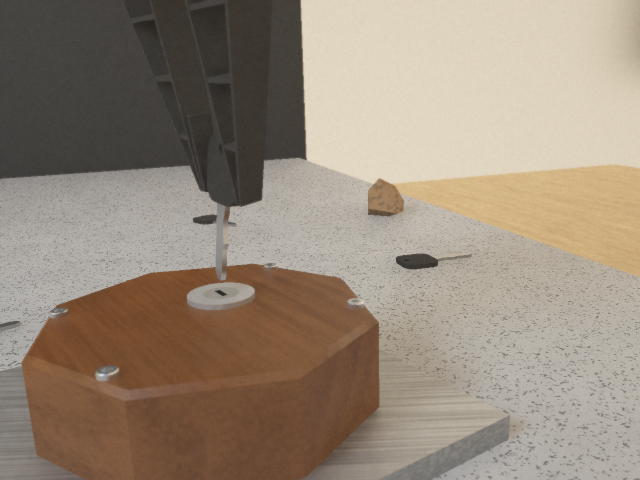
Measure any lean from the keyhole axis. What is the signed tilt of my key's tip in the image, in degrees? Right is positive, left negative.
-6°
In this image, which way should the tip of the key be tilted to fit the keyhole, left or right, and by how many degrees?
Right, 6 degrees
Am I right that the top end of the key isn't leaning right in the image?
No
